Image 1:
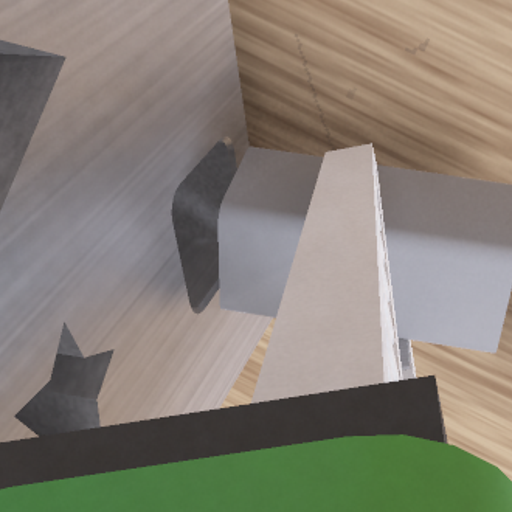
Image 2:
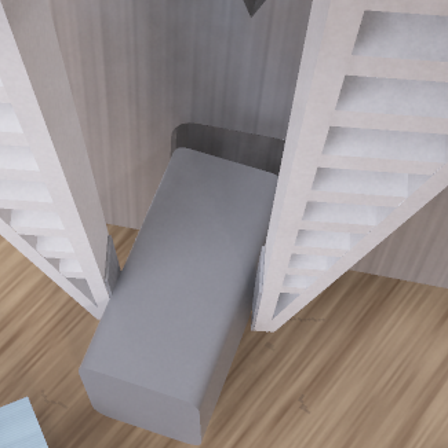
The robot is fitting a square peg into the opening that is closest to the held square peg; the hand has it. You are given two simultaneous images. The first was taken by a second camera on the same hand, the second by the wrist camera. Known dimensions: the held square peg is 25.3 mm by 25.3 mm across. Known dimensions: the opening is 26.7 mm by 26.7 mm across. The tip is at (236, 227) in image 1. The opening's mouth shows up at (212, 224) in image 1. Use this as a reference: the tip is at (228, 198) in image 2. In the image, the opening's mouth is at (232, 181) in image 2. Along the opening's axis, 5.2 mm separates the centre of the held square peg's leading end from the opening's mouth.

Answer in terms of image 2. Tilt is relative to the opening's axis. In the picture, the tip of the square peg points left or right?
right
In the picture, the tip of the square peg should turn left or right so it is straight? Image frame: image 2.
left
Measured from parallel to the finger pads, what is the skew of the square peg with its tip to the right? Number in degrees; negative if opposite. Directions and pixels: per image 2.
+16
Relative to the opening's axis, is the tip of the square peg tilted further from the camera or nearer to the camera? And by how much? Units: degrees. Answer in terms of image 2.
9 deg nearer
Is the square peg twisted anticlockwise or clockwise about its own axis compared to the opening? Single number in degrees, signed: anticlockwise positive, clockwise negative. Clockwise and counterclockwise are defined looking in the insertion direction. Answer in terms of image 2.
+2
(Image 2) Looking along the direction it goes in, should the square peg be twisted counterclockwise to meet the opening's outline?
No.
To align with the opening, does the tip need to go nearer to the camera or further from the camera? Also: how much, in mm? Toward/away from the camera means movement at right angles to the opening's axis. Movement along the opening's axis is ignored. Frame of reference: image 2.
0.2 mm further
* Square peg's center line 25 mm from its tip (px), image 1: (361, 246)
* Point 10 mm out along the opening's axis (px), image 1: (259, 229)
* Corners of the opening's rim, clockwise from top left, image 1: (229, 133), (247, 244), (195, 317), (170, 199)
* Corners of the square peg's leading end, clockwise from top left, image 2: (172, 143), (287, 177), (278, 247), (178, 216)
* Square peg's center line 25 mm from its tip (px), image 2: (190, 292)
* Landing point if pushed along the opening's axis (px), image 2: (232, 181)
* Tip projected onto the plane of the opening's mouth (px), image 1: (212, 224)
